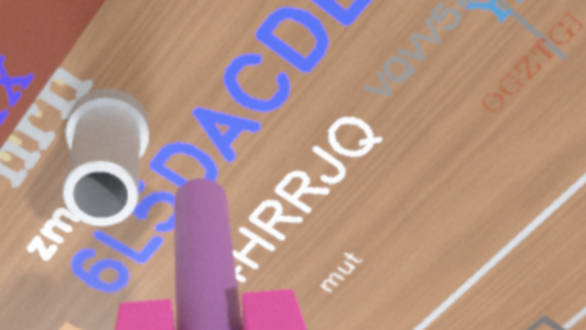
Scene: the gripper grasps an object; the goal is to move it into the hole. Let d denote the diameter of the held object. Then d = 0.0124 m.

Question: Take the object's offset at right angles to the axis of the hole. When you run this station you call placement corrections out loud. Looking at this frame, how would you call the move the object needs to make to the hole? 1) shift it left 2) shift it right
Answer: 1
